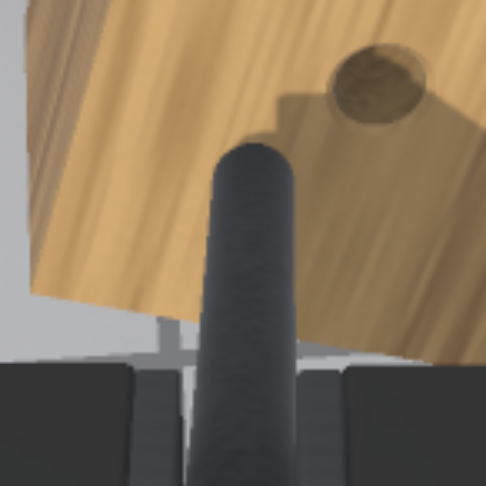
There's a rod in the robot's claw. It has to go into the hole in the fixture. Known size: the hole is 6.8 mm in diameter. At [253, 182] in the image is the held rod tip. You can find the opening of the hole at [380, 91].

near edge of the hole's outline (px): [374, 51]
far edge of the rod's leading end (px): [260, 221]
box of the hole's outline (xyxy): [334, 51, 427, 130]
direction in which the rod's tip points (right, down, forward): [0.01, -0.50, 0.87]
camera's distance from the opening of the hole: 16.2 cm
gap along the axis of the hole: 3.5 mm
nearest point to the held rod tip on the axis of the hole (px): [386, 119]
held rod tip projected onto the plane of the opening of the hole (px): [249, 154]
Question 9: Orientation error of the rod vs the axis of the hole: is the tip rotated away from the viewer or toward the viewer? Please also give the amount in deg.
17 degrees away
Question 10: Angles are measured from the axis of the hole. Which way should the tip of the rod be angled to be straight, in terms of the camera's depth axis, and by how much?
Toward the camera, 17°
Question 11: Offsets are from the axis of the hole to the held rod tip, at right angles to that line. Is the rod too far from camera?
Yes
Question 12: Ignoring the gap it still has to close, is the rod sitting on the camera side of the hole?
No
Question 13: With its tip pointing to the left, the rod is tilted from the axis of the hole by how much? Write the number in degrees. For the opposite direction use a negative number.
-3
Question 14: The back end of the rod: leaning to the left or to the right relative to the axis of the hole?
left
